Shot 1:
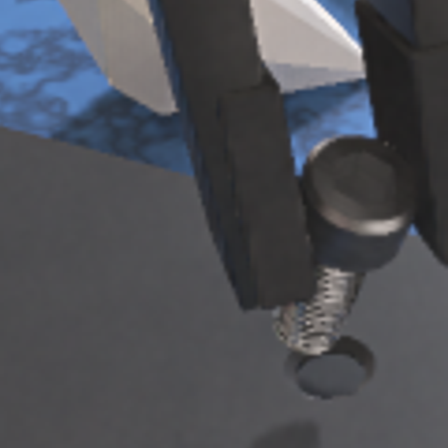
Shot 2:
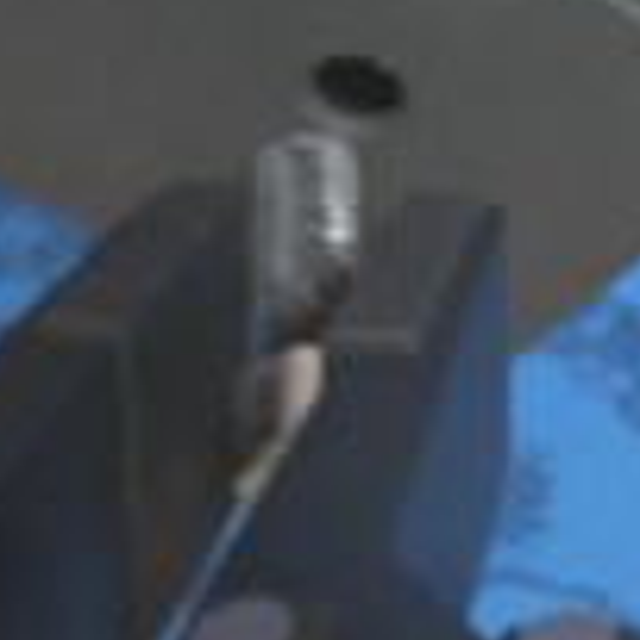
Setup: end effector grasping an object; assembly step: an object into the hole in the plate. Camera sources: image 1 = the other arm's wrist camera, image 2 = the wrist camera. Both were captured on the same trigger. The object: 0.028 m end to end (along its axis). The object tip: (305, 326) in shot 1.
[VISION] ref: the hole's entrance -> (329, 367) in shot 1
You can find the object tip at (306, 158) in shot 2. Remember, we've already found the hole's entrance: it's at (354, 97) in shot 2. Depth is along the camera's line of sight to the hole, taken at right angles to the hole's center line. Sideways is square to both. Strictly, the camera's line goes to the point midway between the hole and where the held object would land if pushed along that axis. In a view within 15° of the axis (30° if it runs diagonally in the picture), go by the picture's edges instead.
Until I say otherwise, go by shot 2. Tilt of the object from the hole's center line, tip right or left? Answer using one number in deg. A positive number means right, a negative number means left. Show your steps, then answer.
Tip at (306, 158)
20 mm back along its center line: (311, 378)
If it were straight, that would be at (231, 343)
The difference has a component of 88.5 px right
At about 13.35 px/mm, that's 88.5 / 13.35 = 6.6 mm
Its back end leans asin(6.6 / 20) = 19° that way, so its tip points left
So: -19

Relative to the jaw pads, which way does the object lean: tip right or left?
left

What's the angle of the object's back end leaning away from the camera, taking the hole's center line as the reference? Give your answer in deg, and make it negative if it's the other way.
10

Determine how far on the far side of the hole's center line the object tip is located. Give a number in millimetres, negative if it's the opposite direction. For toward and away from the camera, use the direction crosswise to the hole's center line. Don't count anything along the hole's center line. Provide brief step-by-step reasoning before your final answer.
Shot 2: tip at (306, 158), hole at (354, 97)
Shot 1: tip at (305, 326), hole at (329, 367)
Let g be the gap along the axis, d the offset away from shot 2's camera, and s the offset to the right in shot 2
s ≈ -1.9 mm
In shot 2 it looks 6.1 mm out along the axis: 0.7 g + 0.71 d + 0.01 s = 6.1
In shot 1 it looks 4.9 mm out along the axis: 0.7 g - 0.69 d - 0.17 s = 4.9
Solving: g = 7.6 mm, d = 1.1 mm
So: 1.1
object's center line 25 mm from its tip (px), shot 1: (357, 195)
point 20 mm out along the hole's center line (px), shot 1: (313, 238)
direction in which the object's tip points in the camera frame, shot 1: [-0.22, 0.51, 0.83]
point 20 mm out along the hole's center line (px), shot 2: (288, 266)
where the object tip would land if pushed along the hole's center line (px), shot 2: (330, 98)
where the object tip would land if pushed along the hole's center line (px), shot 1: (312, 372)
